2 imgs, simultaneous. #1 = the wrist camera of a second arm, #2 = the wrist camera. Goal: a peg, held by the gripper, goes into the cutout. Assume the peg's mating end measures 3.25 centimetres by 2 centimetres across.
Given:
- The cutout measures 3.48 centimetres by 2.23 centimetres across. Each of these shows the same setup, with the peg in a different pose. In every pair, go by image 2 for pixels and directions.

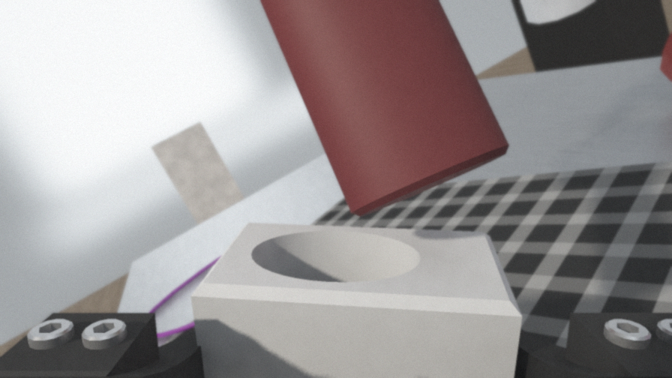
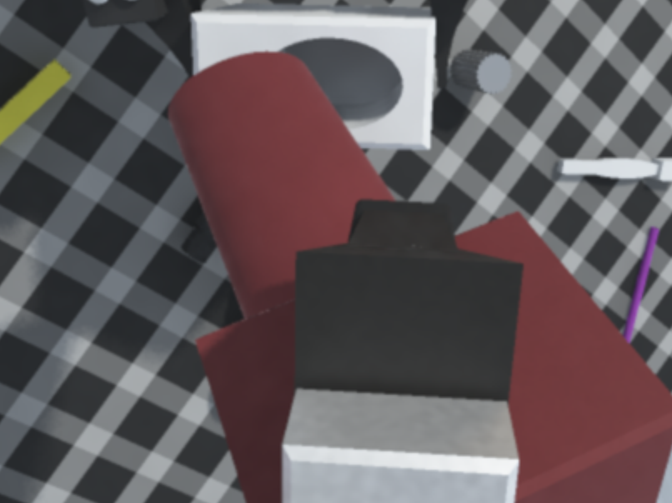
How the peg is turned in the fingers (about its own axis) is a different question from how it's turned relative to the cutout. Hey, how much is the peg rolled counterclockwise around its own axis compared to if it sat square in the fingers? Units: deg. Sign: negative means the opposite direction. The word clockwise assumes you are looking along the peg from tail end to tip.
19

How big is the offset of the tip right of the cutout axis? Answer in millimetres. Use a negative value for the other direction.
-18.9

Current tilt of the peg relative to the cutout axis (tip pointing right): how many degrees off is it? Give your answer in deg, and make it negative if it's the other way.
-25
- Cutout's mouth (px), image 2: (330, 84)
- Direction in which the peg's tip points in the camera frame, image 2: [-0.38, -0.61, 0.69]

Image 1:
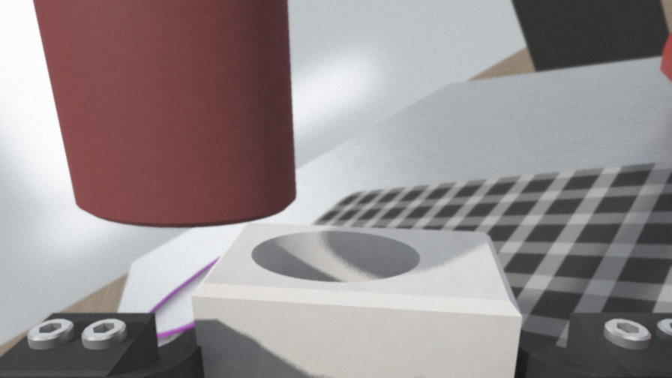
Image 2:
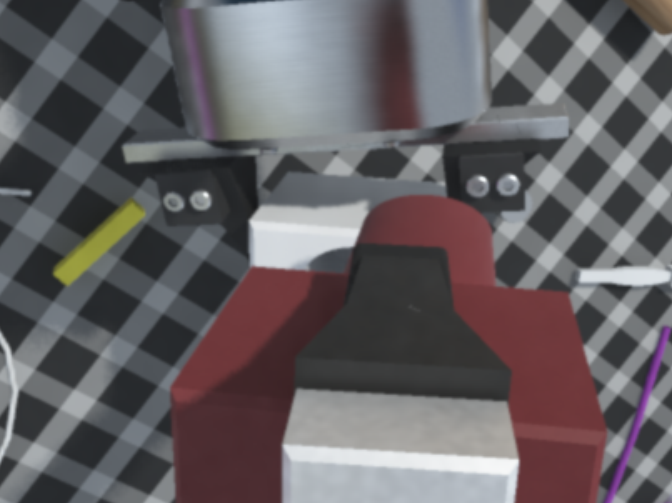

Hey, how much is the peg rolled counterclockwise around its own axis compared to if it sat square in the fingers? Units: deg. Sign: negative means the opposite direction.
0

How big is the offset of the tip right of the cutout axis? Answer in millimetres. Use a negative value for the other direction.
13.5

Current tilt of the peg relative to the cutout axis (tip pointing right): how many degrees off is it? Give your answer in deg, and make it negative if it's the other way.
0
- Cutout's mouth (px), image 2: (362, 282)
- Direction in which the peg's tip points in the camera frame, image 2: [0.13, -0.32, 0.94]

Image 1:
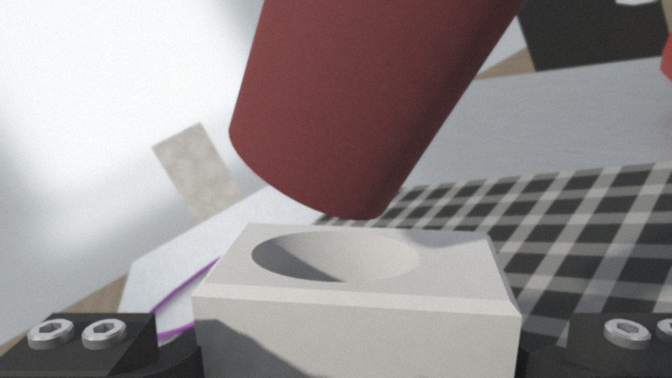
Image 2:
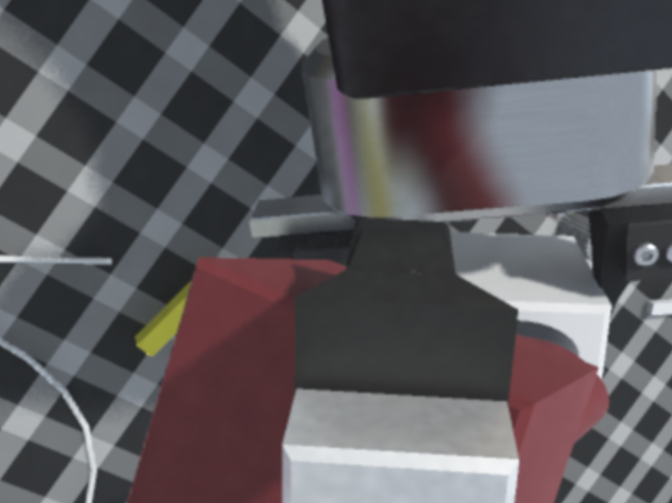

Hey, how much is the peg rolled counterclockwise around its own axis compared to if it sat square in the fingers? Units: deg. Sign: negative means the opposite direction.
-6

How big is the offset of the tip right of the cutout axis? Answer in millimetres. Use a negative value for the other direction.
5.5

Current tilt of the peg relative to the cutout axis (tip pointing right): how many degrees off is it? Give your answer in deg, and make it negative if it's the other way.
17
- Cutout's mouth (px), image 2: (515, 356)
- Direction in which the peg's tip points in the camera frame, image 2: [0.46, 0.07, 0.89]
